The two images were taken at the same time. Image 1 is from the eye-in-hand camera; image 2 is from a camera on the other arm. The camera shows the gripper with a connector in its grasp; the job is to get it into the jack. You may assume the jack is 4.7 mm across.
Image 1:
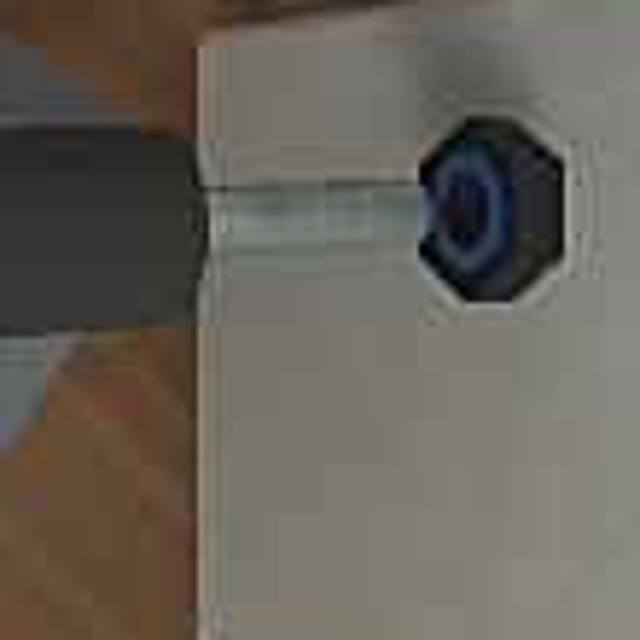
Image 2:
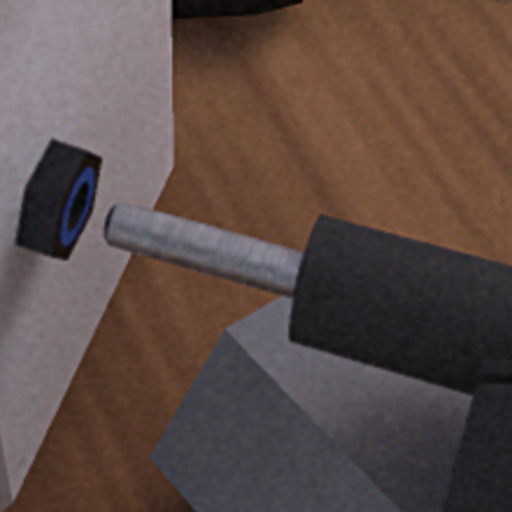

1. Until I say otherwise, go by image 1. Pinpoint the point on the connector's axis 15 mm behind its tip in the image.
[201, 223]

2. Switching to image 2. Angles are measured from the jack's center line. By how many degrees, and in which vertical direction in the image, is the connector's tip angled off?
3° down

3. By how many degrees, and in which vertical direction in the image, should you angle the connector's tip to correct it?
3° up

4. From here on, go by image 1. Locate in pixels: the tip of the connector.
[416, 212]

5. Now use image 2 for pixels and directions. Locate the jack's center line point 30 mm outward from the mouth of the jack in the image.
[408, 321]

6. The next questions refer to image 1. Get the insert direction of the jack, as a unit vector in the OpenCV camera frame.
[0.81, 0.02, 0.59]

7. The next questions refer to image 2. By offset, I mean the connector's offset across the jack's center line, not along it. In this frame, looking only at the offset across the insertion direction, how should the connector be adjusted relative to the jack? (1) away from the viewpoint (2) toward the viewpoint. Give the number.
2

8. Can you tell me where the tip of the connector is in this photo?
[109, 221]

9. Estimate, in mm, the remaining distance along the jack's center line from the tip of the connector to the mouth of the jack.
2.9 mm

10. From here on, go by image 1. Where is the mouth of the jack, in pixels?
[465, 210]

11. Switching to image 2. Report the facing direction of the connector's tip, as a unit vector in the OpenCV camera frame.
[-0.94, -0.20, 0.29]

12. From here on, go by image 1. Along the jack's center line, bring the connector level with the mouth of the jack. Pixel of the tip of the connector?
[456, 212]

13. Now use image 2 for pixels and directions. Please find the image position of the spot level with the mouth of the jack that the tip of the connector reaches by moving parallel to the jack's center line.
[79, 211]

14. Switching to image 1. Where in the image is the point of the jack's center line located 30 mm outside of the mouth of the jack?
[1, 207]

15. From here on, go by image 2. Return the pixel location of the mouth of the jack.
[77, 206]

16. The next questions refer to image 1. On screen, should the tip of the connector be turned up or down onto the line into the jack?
down

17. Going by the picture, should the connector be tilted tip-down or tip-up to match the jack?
tip-down
